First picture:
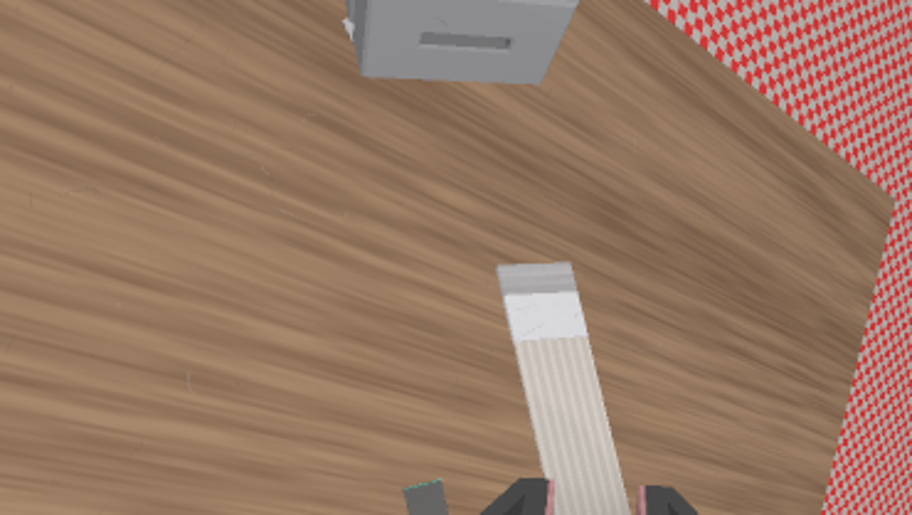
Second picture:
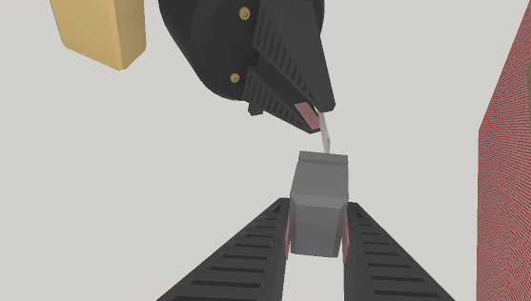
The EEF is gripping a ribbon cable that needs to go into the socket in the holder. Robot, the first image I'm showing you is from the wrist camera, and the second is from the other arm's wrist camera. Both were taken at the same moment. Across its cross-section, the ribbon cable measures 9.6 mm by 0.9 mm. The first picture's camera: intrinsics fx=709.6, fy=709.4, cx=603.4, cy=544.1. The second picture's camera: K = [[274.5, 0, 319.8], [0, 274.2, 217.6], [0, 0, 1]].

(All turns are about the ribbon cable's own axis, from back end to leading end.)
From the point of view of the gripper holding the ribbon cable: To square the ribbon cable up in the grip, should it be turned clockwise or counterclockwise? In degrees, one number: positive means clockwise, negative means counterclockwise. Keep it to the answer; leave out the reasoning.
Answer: -17
